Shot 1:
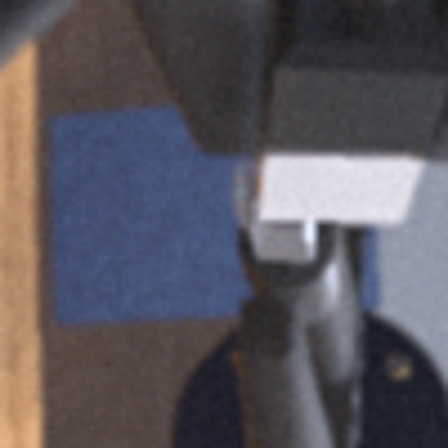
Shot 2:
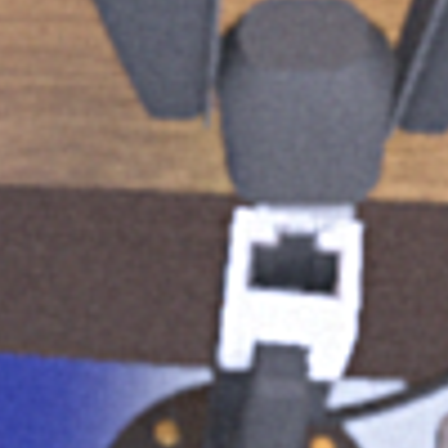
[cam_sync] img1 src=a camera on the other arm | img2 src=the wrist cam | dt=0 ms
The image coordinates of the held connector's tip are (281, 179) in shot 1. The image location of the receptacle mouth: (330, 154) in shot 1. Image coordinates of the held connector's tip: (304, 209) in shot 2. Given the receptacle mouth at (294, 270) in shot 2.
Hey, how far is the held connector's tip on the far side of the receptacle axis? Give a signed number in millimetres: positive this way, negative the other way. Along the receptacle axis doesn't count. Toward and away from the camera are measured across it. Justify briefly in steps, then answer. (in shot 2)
Shot 2: leading end at (304, 209), receptacle at (294, 270)
Shot 1: leading end at (281, 179), receptacle at (330, 154)
Let g be the gap along the axis, d the offset away from shot 2's camera, and s the offset to the right in shot 2
s ≈ -0.5 mm
In shot 2 it looks 7.8 mm out along the axis: 0.45 g + 0.89 d = 7.8
In shot 1 it looks -5.0 mm across the axis (right is positive): -0.95 d + 0.31 s = -5.0
Solving: g = 7.2 mm, d = 5.1 mm
Answer: 5.1
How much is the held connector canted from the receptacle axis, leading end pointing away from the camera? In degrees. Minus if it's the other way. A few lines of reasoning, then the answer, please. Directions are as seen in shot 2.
Leading end at (304, 209)
30 mm back along its center line: (304, 97)
If it were straight, that would be at (333, 73)
The difference has a component of 28.7 px closer to the camera
At about 7.73 px/mm, that's 28.7 / 7.73 = 3.7 mm
Its rear end leans asin(3.7 / 30) = 7° that way, so its leading end points farther from the camera
Answer: 7
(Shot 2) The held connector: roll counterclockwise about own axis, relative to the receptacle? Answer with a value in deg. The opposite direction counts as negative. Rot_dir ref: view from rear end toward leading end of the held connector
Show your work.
Across its leading end, its midline runs from (258, 209) to (350, 209)
Matched to the receptacle, that would run from (258, 206) to (350, 212)
So it's rolled about 4° counterclockwise
Answer: 4
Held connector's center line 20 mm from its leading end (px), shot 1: (290, 229)
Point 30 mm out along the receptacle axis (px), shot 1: (310, 250)
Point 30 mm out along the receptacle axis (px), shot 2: (321, 148)
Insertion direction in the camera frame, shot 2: [-0.08, 0.47, 0.88]
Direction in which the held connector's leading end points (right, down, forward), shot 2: [0.03, 0.38, 0.92]
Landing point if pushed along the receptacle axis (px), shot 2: (298, 235)
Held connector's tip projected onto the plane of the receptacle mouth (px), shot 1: (284, 154)
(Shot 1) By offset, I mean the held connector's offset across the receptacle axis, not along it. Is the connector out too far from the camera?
No
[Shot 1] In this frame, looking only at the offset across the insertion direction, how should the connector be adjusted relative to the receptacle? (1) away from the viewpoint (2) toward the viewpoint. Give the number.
1
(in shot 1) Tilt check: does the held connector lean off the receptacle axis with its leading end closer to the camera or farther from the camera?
Closer
